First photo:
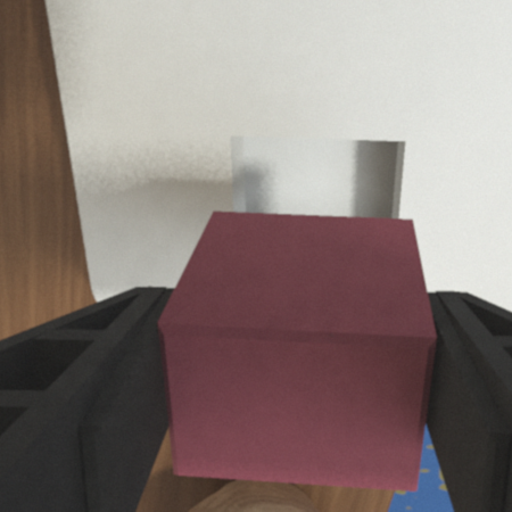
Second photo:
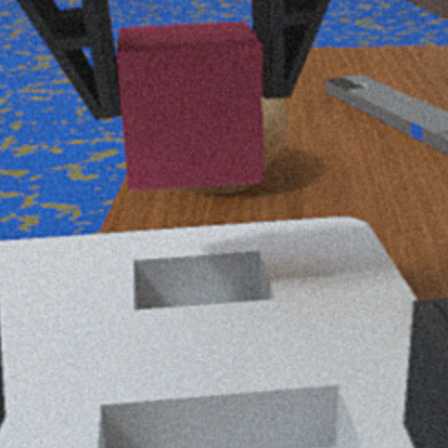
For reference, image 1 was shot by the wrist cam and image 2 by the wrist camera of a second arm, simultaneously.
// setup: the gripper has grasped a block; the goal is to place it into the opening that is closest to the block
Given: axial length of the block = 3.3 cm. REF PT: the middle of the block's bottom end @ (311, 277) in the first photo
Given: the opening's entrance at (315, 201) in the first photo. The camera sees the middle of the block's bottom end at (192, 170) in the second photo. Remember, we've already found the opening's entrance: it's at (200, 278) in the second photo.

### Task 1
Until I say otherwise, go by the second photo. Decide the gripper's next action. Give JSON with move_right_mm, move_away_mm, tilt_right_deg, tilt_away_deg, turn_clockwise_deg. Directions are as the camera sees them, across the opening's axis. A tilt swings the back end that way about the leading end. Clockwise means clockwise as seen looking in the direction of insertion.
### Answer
{"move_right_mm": 0.8, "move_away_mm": -1.1, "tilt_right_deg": 0, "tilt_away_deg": 0, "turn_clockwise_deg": 0}
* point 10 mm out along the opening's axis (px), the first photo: (313, 221)
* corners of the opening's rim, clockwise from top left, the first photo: (230, 135), (405, 141), (395, 262), (235, 255)
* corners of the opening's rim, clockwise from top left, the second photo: (133, 260), (259, 250), (275, 299), (133, 310)
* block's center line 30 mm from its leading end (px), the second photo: (187, 47)
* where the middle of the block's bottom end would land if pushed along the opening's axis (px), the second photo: (197, 276)
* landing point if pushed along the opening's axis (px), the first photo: (319, 206)
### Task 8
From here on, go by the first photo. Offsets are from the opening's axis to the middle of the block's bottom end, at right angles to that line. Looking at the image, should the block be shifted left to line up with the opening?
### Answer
Yes
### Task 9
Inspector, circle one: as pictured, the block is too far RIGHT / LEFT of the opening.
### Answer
Right
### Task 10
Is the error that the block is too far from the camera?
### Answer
Yes
